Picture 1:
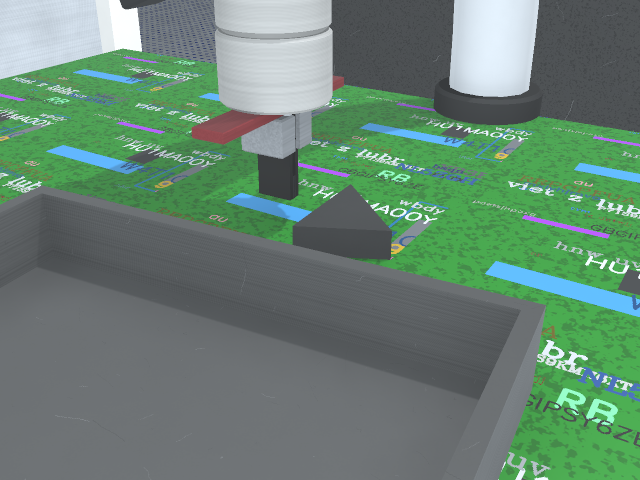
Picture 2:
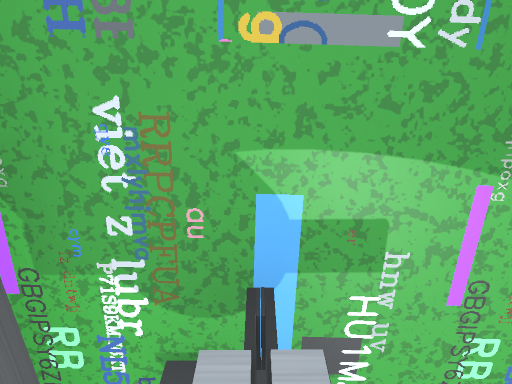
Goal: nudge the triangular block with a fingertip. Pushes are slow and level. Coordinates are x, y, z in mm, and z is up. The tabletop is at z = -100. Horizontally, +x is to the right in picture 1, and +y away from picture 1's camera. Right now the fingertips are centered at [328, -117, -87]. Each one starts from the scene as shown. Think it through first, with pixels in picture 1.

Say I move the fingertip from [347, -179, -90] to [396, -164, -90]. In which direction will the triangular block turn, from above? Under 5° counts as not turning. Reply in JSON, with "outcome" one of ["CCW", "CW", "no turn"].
Center of mass: [344, 226]
Path: [309, 246] to [402, 233]
Looking along the push, its line passes 21 mm right of the center of mass.
Pushing on the right turns it counterclockwise.
Answer: {"outcome": "CCW"}

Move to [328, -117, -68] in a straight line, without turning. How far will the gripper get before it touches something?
Path of the gripper's tip: [278, 194] to [277, 164]
Height above the table: 13 mm to 32 mm
Nothing is in the way.
Answer: All the way

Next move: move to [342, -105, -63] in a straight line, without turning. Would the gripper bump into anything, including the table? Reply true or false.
Path of the gripper's tip: [278, 194] to [302, 148]
Height above the table: 13 mm to 37 mm
Nothing is in the way.
Answer: false

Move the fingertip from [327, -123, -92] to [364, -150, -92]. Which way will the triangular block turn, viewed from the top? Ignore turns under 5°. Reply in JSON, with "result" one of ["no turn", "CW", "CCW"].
Center of mass: [344, 226]
Path: [275, 206] to [341, 226]
The line of the push goes through the center of mass.
That leaves almost no lever to turn it.
Answer: {"result": "no turn"}

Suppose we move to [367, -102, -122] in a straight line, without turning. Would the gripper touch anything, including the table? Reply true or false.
Path of the gripper's tip: [278, 194] to [342, 235]
Height above the table: 13 mm to -22 mm
After 20 mm, a finger hits the table at [290, 206].
Answer: true
